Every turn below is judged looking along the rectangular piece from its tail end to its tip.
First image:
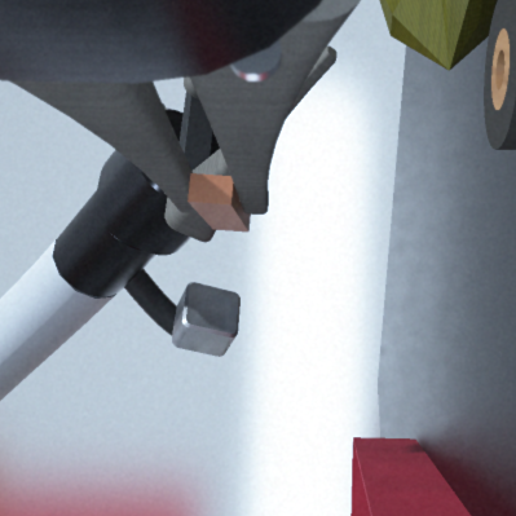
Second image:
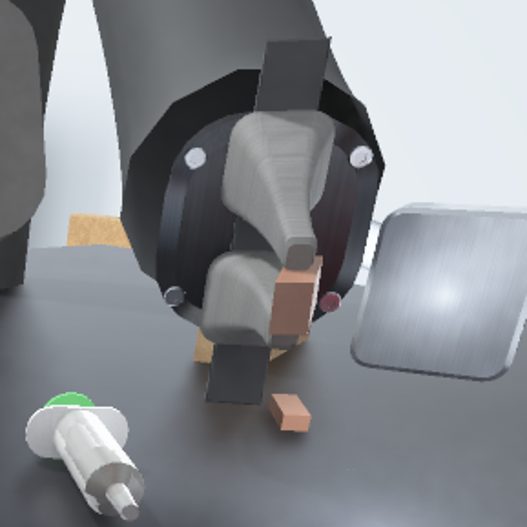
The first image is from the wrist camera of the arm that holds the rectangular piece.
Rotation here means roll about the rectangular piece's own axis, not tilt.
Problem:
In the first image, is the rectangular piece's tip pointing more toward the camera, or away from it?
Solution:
away

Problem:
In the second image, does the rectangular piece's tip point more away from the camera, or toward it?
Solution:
toward
